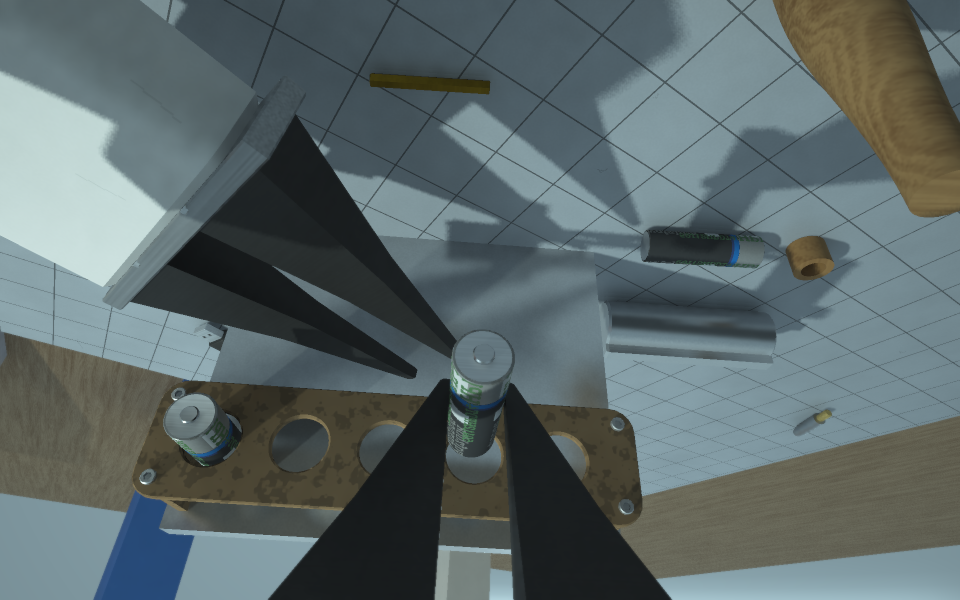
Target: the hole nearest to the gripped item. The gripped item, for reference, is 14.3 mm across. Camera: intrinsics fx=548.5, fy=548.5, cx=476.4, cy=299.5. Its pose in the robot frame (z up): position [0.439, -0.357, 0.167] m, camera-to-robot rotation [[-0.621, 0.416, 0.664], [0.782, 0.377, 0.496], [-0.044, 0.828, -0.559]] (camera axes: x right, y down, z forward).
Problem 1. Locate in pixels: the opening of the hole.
(474, 454)
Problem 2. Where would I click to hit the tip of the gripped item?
(470, 434)
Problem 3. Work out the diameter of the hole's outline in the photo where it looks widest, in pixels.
56
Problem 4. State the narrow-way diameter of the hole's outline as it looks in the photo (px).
54
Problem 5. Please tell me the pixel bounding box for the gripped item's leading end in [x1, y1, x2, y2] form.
[447, 412, 494, 457]
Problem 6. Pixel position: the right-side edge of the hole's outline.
(501, 459)
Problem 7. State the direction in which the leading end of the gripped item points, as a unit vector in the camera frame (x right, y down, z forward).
[-0.07, 0.56, 0.83]
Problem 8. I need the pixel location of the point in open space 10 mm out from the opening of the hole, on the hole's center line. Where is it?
(476, 443)
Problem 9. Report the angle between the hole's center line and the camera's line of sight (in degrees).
18
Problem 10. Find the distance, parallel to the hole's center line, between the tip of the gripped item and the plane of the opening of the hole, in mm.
7.6 mm
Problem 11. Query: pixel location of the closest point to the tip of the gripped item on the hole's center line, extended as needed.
(475, 446)
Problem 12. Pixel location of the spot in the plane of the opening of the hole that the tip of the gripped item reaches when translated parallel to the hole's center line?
(469, 443)
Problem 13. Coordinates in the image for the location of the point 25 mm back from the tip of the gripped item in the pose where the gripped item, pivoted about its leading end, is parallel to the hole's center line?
(476, 400)
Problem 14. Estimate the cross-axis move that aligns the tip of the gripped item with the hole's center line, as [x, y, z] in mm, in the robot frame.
[-0.9, 1.3, 3.5]
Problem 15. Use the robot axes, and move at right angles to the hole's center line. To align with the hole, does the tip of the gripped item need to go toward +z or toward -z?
+z
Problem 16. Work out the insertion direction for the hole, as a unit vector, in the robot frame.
[0.82, 0.57, 0.00]
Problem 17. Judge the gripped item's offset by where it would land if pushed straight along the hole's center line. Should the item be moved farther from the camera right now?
No
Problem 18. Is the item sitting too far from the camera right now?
Yes
